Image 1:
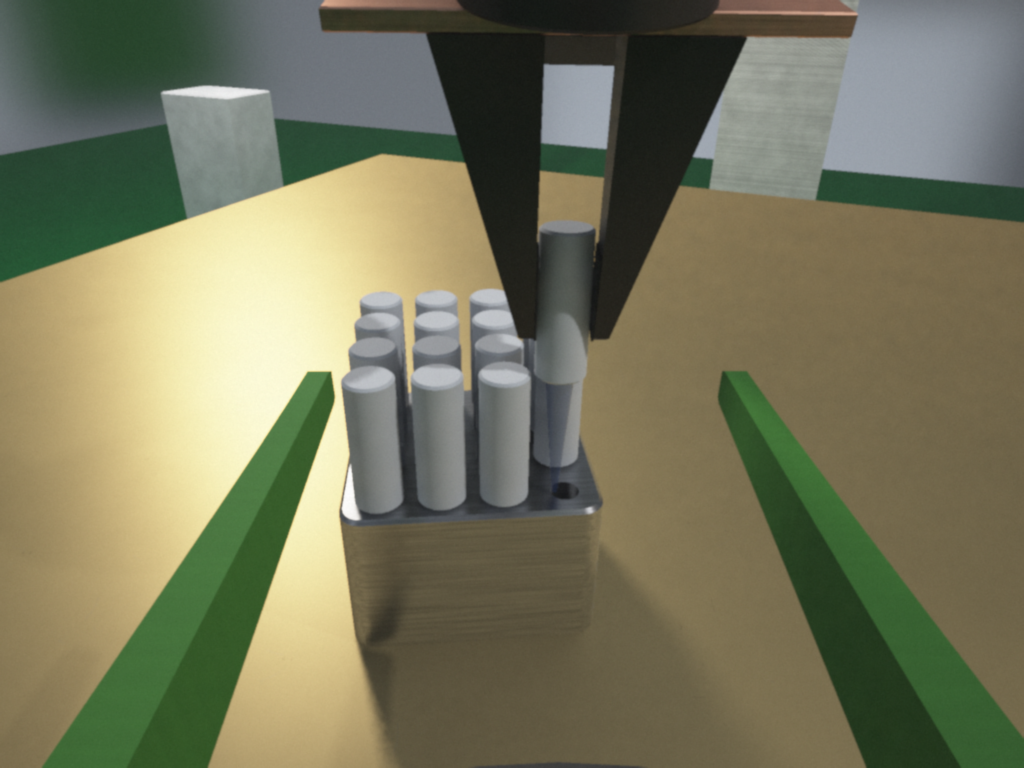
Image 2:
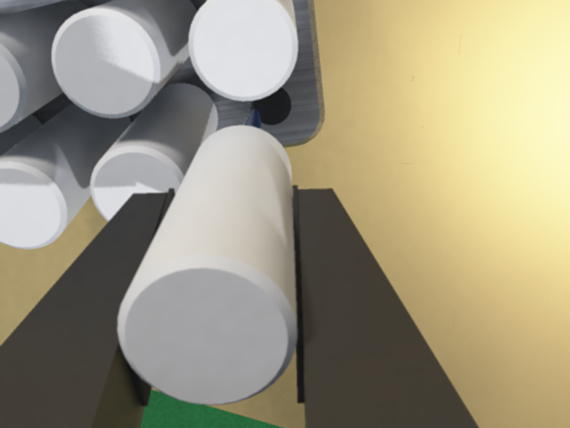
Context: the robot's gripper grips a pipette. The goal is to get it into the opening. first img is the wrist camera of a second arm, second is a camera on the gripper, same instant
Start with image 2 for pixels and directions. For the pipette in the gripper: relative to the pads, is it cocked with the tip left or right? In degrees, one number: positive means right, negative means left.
0

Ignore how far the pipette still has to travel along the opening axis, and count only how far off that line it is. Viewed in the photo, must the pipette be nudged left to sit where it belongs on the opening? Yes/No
No

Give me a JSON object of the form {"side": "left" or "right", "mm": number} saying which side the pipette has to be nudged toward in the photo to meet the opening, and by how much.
{"side": "right", "mm": 4.0}

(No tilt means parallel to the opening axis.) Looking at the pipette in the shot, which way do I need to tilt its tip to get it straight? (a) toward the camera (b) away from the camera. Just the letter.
a

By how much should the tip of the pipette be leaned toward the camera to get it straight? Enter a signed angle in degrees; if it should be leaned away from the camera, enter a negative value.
3°

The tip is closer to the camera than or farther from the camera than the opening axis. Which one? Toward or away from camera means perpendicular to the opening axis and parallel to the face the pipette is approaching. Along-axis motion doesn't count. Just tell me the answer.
farther

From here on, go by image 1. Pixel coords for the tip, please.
(554, 490)

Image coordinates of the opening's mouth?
(564, 490)

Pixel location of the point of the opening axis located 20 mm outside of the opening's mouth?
(567, 449)

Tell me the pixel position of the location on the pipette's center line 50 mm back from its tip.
(559, 378)

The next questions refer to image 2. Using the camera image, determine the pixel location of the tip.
(255, 113)

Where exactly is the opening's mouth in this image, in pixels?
(270, 105)

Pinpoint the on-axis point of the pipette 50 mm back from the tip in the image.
(243, 169)

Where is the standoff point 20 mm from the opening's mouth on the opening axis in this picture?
(268, 125)

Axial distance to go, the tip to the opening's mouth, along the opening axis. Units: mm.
1.3 mm

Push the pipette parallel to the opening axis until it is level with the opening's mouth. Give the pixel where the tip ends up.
(255, 111)

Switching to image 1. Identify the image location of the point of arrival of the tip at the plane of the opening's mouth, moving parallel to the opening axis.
(553, 493)
